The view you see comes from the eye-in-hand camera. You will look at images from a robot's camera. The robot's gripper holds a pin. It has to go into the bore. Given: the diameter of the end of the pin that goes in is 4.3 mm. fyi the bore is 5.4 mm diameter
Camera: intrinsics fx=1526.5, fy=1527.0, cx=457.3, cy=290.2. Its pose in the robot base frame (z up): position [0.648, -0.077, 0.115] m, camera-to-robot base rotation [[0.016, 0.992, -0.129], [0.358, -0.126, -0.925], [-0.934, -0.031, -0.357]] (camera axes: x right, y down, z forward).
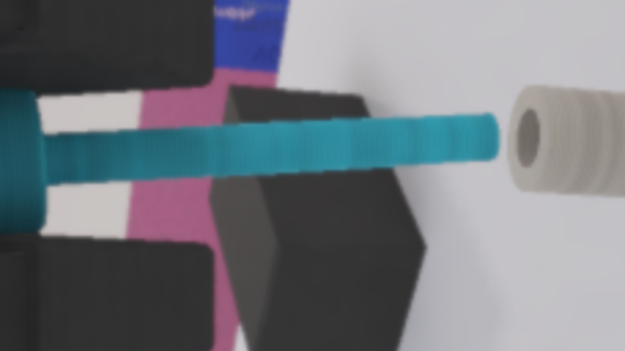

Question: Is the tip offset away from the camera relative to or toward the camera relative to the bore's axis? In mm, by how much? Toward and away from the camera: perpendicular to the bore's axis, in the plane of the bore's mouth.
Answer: 0 mm
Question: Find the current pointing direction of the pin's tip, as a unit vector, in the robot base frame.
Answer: [-0.11, 0.01, -0.99]
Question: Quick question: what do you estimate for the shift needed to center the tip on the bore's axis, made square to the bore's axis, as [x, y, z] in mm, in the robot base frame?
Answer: [-0.2, -0.2, 0.0]
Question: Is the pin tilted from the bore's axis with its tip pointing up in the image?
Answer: Yes
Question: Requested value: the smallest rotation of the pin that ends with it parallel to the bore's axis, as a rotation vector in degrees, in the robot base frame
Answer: [-1, -7, 0]
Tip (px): [491, 136]
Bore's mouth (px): [527, 138]
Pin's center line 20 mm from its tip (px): [276, 147]
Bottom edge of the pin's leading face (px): [491, 160]
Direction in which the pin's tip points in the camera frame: [0.93, -0.08, 0.36]
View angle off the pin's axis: 67 degrees
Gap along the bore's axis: 4 mm
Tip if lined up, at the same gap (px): [490, 135]
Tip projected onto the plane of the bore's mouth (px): [528, 139]
